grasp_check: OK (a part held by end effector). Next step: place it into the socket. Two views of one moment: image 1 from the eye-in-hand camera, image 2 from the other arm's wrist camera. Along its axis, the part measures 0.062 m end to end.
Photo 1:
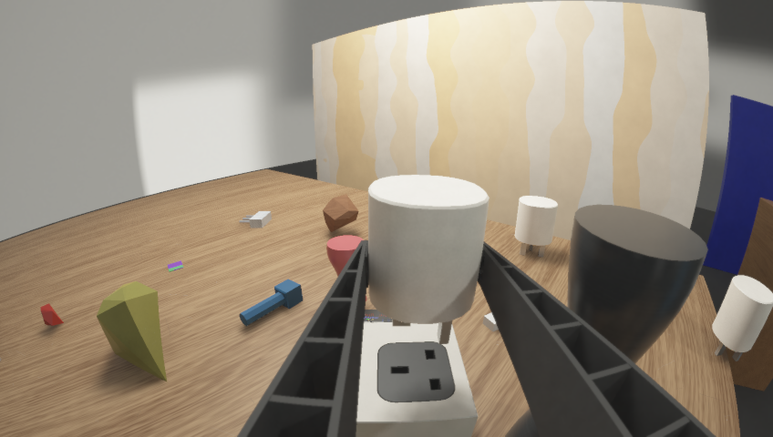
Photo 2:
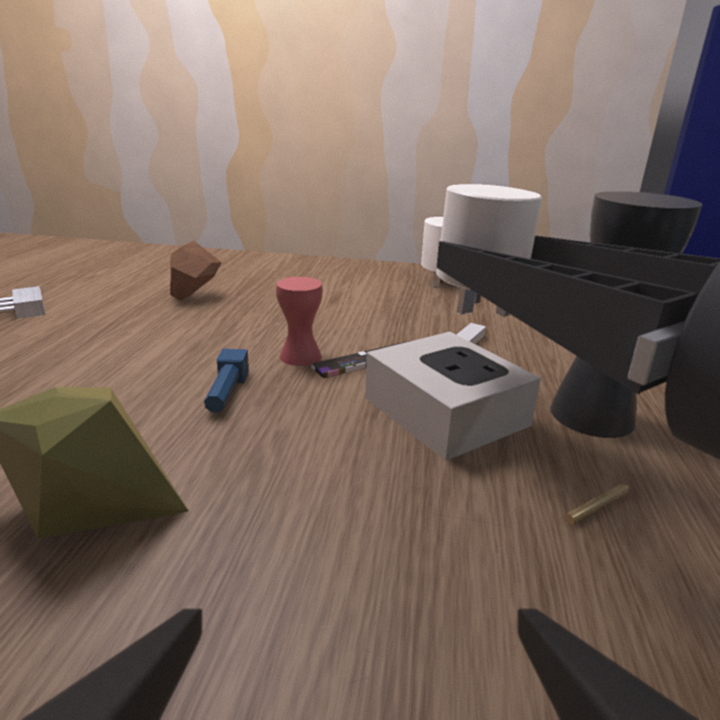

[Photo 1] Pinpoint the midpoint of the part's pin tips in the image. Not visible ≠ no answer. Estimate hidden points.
[417, 324]
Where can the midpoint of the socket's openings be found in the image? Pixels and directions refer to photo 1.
[414, 369]
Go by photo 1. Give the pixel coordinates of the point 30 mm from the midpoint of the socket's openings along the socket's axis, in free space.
[417, 325]
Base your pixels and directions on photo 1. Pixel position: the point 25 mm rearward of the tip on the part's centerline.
[422, 277]
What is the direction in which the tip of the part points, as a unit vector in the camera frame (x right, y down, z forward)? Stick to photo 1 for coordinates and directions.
[-0.02, 0.94, 0.33]
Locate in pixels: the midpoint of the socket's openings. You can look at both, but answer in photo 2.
[463, 364]
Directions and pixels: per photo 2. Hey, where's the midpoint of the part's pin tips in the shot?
[474, 311]
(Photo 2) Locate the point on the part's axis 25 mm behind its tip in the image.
[482, 265]
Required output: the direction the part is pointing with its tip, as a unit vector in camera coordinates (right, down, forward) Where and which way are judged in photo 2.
[-0.06, 0.90, 0.43]
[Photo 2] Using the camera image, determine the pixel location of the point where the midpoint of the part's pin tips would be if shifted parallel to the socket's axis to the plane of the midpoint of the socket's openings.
[467, 367]
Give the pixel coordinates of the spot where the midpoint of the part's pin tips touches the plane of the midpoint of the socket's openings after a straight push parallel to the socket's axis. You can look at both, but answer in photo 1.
[414, 374]
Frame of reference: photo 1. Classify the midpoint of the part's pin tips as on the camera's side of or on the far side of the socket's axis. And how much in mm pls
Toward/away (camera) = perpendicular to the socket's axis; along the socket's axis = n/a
Camera's side, 3 mm
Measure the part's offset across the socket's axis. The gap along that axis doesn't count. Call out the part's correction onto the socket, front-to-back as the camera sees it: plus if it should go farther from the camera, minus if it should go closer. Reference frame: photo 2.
+2 mm
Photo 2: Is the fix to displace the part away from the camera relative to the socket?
Yes
